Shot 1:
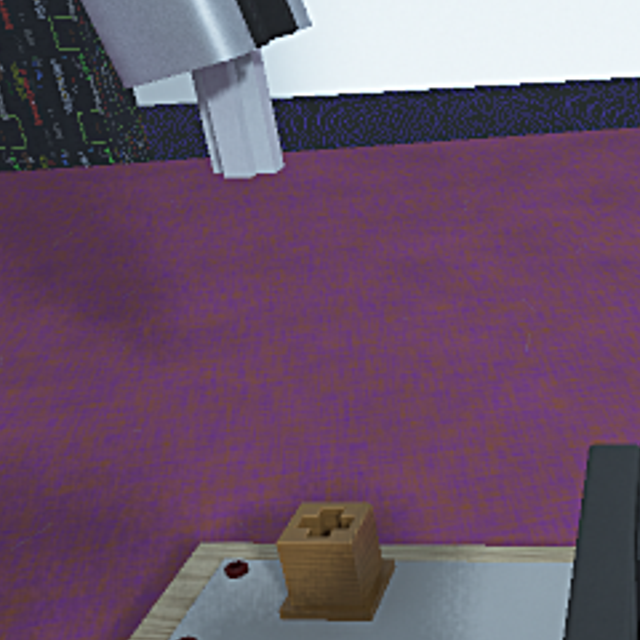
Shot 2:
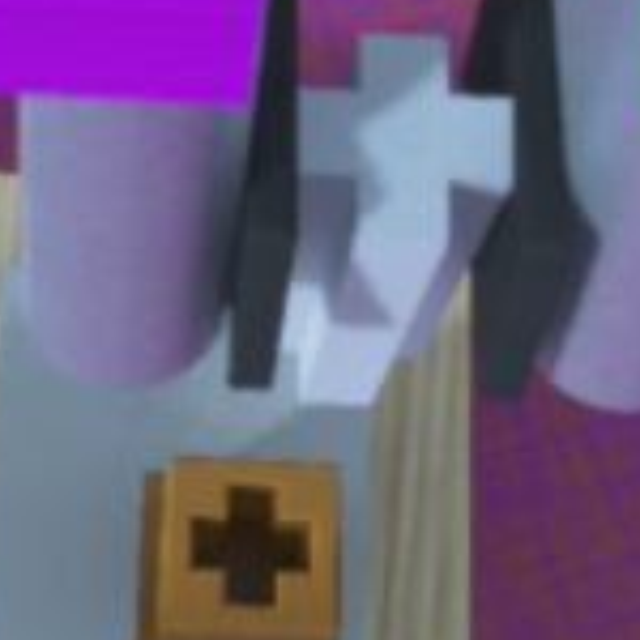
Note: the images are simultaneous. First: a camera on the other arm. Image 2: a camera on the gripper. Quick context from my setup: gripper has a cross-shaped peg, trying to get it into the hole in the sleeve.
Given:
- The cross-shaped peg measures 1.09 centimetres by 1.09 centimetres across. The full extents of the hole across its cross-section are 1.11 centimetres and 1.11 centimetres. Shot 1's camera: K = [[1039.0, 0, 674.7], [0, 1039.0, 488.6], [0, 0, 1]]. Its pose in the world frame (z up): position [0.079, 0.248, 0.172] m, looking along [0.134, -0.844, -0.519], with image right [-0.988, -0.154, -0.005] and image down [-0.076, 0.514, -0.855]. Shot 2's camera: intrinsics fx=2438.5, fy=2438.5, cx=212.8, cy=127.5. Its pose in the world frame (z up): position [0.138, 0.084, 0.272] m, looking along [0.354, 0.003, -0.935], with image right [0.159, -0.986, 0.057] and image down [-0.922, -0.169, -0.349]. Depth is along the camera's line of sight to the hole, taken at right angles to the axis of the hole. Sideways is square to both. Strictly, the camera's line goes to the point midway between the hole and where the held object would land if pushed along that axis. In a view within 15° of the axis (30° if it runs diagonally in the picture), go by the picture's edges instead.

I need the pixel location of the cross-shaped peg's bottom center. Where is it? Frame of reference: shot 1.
(249, 169)

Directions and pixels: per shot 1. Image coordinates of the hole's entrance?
(325, 521)

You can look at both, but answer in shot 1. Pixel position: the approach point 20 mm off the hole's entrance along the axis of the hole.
(307, 439)

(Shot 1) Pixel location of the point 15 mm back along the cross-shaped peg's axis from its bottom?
(230, 80)

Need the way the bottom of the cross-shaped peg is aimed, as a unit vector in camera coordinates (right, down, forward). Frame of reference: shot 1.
[0.00, 0.85, 0.52]

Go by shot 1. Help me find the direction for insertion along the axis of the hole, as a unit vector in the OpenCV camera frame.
[0.00, 0.85, 0.52]

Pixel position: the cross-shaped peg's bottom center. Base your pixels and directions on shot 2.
(335, 320)

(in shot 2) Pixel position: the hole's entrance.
(252, 543)

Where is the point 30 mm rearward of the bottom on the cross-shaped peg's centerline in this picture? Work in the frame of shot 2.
(395, 159)

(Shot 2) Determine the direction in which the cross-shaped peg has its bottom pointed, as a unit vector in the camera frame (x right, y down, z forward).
[-0.05, 0.35, 0.94]

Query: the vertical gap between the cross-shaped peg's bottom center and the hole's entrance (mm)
75 mm

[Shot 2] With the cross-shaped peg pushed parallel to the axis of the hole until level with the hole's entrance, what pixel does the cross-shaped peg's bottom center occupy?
(251, 543)

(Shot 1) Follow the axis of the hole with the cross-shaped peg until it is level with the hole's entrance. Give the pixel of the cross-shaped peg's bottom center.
(325, 521)

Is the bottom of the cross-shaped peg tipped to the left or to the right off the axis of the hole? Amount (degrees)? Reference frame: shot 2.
0°
